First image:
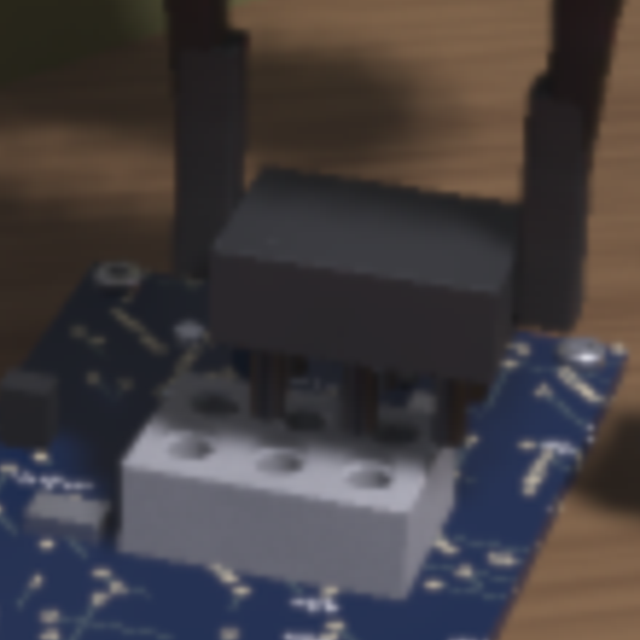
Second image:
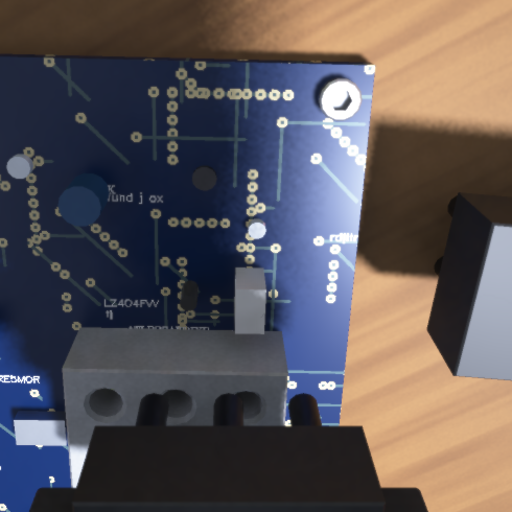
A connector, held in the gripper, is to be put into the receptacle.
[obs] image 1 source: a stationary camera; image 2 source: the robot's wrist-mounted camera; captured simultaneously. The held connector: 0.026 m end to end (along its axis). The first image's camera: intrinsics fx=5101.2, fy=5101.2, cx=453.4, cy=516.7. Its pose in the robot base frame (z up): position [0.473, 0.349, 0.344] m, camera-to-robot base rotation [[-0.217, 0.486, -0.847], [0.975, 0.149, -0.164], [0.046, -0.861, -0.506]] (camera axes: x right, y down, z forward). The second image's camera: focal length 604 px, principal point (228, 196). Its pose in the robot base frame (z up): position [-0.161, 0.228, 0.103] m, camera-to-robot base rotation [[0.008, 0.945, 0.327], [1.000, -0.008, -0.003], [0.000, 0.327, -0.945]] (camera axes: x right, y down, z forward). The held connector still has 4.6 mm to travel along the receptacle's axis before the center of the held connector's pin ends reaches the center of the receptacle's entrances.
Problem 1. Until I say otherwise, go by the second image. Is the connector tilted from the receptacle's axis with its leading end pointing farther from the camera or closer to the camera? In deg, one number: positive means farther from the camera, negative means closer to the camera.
0
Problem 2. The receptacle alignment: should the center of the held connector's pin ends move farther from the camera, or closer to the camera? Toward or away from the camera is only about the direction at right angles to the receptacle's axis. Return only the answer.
farther
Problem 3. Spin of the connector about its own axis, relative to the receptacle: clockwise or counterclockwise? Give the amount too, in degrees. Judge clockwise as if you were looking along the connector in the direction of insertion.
counterclockwise, 1°
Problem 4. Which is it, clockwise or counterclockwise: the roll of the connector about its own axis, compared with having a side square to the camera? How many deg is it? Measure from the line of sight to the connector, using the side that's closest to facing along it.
0°
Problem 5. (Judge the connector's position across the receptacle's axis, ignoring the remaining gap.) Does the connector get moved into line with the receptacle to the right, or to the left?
left
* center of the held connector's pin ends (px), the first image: (369, 404)
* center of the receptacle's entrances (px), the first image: (291, 438)
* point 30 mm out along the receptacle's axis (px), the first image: (298, 233)
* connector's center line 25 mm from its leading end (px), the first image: (376, 232)
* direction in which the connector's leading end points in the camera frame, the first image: [-0.05, 0.86, 0.51]
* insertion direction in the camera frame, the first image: [-0.05, 0.86, 0.51]
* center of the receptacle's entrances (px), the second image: (175, 435)
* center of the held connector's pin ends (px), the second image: (228, 435)
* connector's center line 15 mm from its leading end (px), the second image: (228, 510)
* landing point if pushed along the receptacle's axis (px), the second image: (228, 416)
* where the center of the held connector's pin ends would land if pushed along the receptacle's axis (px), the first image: (368, 435)
